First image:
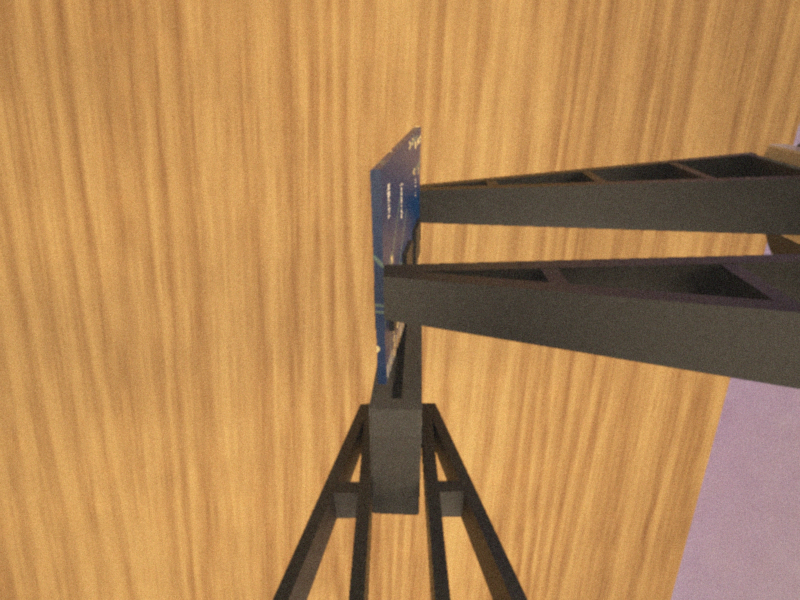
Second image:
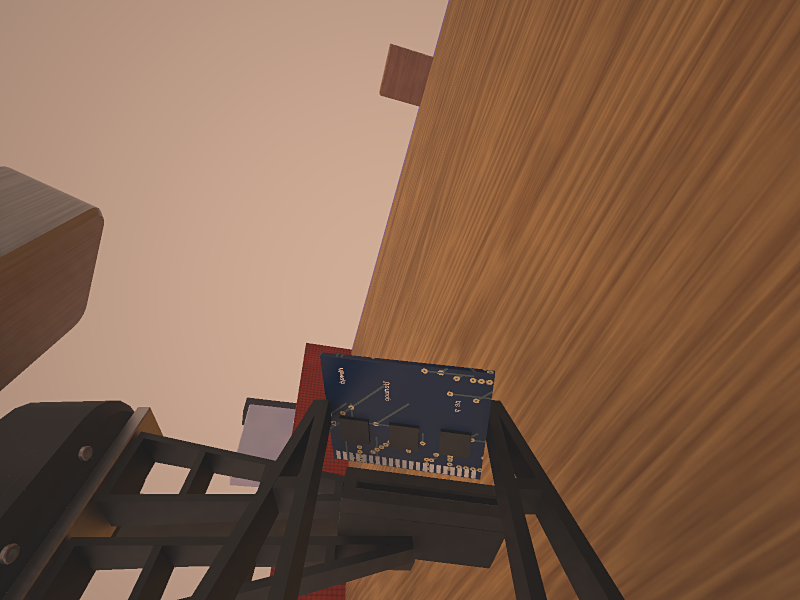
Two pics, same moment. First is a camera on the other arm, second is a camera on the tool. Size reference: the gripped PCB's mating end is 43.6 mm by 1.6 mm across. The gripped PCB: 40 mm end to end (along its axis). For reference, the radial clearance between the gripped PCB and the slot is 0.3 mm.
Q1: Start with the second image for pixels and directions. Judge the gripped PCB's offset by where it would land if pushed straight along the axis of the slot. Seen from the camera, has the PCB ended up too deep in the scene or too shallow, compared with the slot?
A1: Too shallow
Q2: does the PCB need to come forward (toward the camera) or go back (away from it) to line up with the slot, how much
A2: back, 2 mm
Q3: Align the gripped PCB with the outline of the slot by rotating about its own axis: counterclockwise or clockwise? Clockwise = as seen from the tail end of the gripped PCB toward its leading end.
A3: counterclockwise
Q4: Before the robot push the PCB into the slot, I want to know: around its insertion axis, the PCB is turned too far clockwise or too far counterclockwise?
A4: Too far clockwise
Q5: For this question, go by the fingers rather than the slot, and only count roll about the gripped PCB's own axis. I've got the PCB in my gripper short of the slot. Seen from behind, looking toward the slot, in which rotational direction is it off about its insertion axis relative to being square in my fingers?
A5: Clockwise
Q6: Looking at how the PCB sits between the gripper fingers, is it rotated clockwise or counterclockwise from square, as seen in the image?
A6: Clockwise
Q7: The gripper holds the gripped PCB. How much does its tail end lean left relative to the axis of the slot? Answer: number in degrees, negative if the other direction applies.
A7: 8
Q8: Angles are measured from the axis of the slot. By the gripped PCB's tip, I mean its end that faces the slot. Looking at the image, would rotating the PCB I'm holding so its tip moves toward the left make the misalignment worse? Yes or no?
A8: No
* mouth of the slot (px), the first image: (400, 347)
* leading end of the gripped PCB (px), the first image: (401, 322)
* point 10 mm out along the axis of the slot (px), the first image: (401, 312)
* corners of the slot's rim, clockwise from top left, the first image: (400, 313), (407, 314), (401, 397), (391, 396)
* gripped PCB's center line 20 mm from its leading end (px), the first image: (401, 242)
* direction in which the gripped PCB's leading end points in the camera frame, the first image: [0.00, 0.86, 0.50]
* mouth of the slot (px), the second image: (428, 492)
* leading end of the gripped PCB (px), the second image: (405, 466)
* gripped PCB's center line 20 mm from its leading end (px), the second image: (405, 419)
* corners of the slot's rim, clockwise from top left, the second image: (358, 480), (497, 498), (498, 504), (357, 486)
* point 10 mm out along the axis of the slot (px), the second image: (434, 472)
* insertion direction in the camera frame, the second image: [-0.14, 0.84, 0.52]
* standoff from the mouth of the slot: 11 mm
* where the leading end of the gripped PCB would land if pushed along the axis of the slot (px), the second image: (400, 490)
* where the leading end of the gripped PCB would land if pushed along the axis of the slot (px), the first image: (401, 365)
